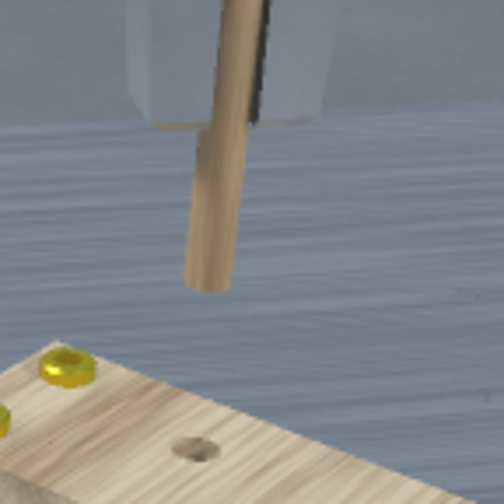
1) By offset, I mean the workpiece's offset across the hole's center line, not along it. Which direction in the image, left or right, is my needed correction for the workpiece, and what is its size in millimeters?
Right, 0.6 mm
